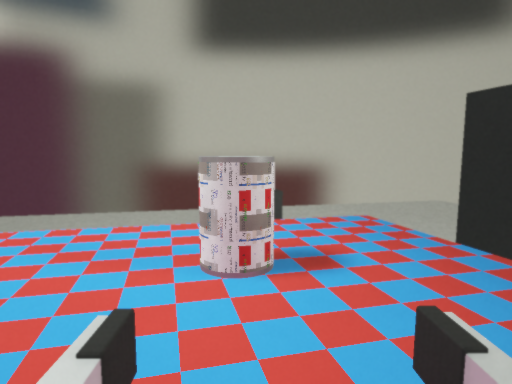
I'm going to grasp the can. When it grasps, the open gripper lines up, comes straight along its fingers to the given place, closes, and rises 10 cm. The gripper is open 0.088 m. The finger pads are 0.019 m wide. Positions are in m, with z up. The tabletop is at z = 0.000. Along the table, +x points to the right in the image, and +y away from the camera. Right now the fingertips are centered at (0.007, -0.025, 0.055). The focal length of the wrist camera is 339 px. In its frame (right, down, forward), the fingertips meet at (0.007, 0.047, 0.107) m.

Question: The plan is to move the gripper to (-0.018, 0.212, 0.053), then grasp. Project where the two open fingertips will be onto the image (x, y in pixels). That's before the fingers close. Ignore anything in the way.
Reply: (194, 213) and (281, 212)

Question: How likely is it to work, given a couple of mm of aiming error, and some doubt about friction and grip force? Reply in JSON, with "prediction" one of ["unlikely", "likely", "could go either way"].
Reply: {"prediction": "likely"}

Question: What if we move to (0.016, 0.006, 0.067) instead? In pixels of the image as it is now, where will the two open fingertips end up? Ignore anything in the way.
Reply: (185, 268) and (402, 267)

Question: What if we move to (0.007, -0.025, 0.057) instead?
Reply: (136, 336) and (413, 332)

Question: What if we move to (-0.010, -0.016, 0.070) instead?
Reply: (95, 283) and (354, 281)

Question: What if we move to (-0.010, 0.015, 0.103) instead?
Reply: (124, 177) and (335, 177)

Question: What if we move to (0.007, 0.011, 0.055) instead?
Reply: (166, 293) and (374, 291)

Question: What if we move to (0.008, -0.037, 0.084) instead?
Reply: (123, 263) and (444, 261)
